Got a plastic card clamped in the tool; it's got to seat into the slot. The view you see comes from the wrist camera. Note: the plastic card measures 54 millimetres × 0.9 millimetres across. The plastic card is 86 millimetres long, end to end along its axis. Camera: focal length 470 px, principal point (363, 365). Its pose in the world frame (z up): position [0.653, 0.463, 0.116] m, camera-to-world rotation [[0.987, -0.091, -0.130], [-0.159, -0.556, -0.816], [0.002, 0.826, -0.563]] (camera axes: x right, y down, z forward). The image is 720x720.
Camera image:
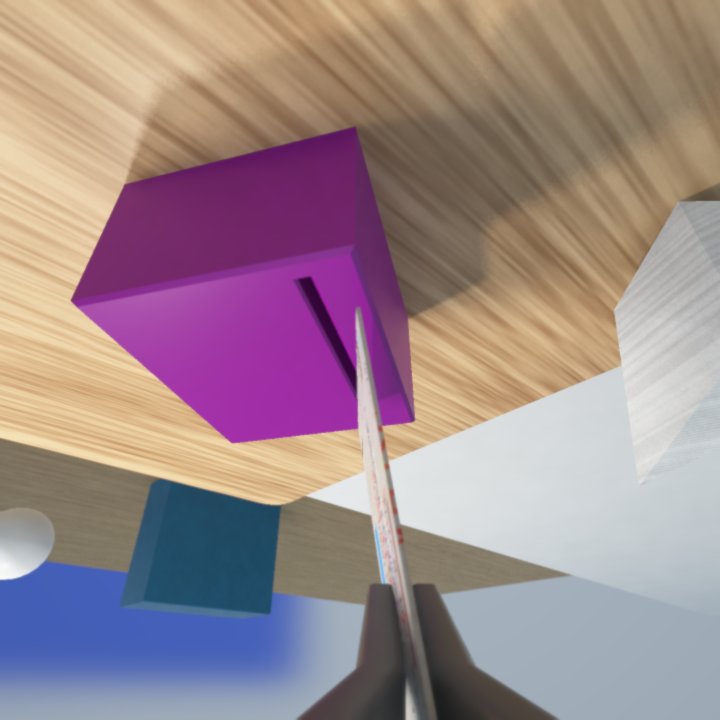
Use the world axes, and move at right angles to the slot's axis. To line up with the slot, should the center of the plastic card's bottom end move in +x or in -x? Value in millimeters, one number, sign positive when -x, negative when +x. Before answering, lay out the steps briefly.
Move right ≈ -4.7 mm, along [0.98, -0.19, 0.00]
Move away from the camera ≈ -1.6 mm, along [-0.19, -0.98, 0.00]
x: -4.7 × 0.98 + -1.6 × -0.19 = -4.3 mm
Answer: 4.3
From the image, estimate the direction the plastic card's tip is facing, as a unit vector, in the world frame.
[-0.14, 0.00, -0.99]
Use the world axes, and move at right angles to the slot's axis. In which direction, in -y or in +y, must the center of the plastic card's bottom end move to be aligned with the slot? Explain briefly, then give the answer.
Move right ≈ -4.7 mm, along [0.98, -0.19, 0.00]
Move away from the camera ≈ -1.6 mm, along [-0.19, -0.98, 0.00]
y: -4.7 × -0.19 + -1.6 × -0.98 = 2.5 mm
Answer: +y
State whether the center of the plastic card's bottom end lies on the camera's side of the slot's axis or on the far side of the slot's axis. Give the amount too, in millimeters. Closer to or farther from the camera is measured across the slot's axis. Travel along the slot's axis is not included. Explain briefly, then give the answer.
Tip at (358, 378), slot at (341, 354)
Gap along the axis ≈ 6.5 mm
Pushed straight in, it lands at (359, 358)
Its miss has a component of 3.6 px away from the camera
Scale that way ≈ 2.21 px/mm
Offset = 3.6 / 2.21 = 1.6 mm
Answer: 1.6 mm to the far side
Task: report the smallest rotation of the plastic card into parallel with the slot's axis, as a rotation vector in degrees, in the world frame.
[0, -8, 0]
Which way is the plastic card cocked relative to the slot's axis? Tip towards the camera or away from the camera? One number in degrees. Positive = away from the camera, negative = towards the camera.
2
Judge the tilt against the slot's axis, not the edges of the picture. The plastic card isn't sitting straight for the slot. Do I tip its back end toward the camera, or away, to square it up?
Away
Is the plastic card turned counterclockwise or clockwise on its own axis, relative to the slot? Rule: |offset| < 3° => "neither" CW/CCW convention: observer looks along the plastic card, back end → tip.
clockwise
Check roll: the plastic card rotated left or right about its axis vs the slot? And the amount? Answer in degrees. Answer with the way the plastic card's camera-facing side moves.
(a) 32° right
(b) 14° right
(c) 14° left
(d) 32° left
b
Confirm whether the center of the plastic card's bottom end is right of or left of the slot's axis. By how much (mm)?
4.7 mm right
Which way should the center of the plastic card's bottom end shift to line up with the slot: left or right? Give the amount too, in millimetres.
4.7 mm left
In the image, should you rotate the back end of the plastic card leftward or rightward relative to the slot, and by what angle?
Leftward, 8°
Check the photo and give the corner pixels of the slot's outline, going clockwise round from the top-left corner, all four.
(297, 281), (310, 278), (371, 405), (362, 406)
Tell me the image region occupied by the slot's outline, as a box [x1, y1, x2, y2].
[297, 278, 371, 406]
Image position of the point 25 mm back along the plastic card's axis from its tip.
(373, 469)
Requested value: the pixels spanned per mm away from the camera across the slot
2.2
